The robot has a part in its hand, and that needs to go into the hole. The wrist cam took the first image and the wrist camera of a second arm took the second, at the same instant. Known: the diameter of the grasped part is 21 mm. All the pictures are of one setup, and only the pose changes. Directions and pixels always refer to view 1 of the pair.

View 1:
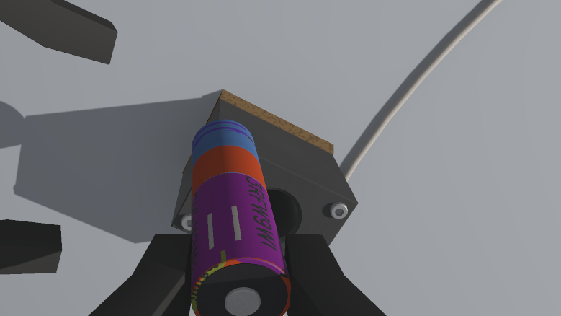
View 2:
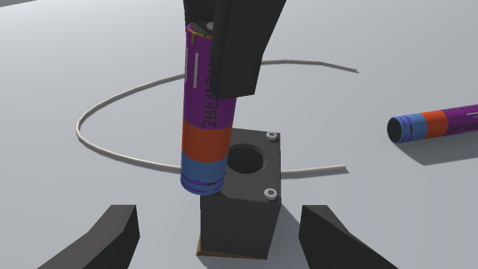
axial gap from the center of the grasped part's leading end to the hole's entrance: 7.4 mm

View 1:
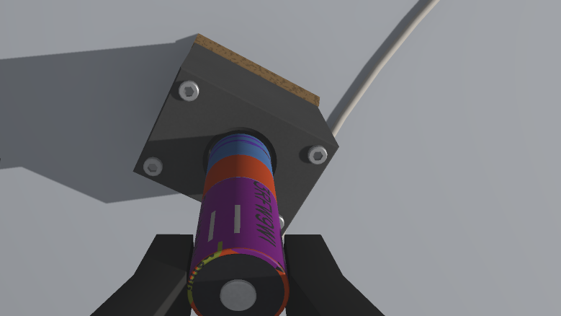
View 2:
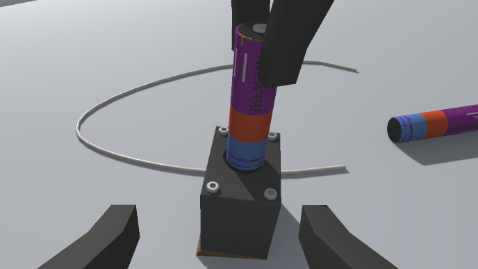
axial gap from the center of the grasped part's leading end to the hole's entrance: 0.1 mm

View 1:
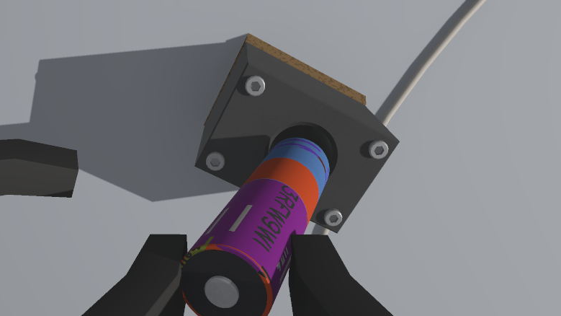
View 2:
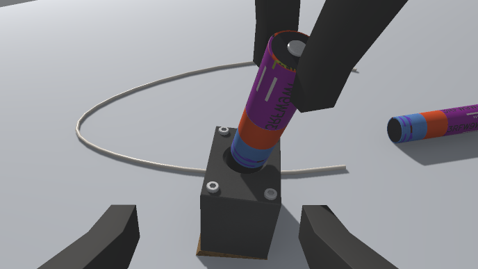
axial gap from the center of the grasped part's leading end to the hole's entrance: 5.7 mm

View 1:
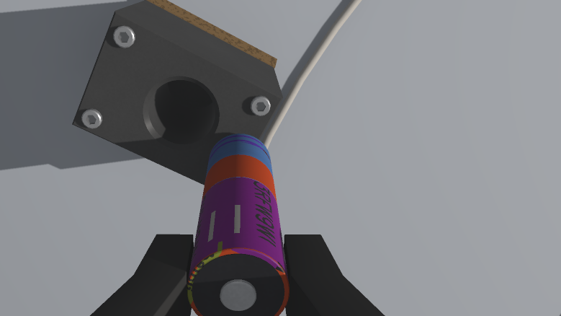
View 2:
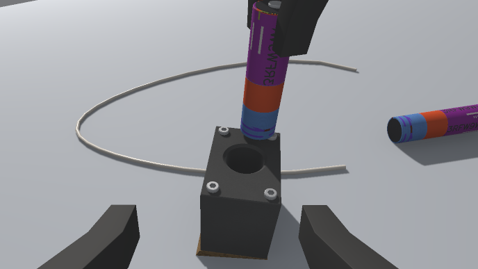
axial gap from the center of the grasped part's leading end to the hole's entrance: 2.3 mm

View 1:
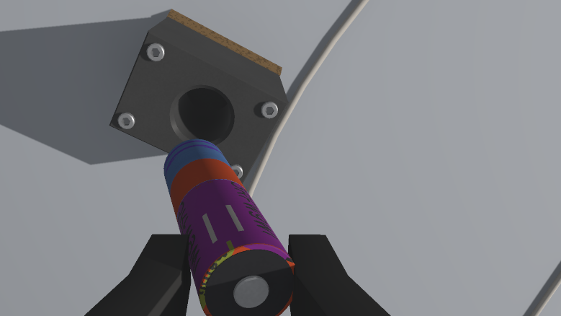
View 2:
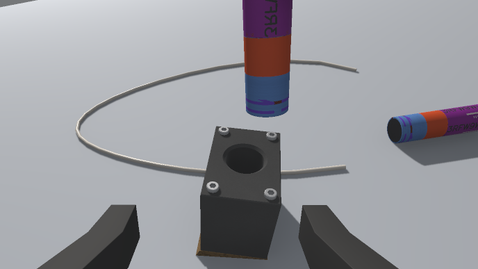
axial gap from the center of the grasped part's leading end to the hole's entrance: 30.5 mm
